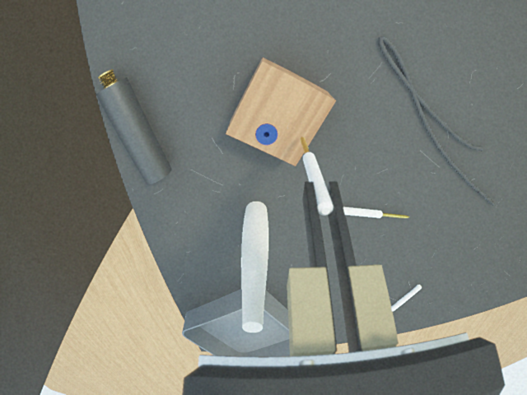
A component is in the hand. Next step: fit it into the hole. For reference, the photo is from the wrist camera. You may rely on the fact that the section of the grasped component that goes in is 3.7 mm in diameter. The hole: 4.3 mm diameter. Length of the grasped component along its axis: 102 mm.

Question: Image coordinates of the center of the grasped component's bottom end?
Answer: (301, 136)
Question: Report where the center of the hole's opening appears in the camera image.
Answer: (266, 135)
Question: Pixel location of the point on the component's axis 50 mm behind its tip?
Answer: (310, 164)
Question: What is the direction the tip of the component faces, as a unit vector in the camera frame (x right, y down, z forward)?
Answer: [0.00, -0.53, 0.85]
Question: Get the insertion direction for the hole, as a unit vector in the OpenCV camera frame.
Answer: [0.00, -0.53, 0.85]
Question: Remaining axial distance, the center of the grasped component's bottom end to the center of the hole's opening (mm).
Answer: 4.0 mm
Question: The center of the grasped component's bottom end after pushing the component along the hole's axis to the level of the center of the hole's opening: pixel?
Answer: (301, 134)
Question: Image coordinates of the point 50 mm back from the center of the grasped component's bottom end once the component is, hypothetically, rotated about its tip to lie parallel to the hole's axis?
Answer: (310, 164)
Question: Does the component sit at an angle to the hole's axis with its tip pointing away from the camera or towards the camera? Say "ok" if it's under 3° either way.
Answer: ok
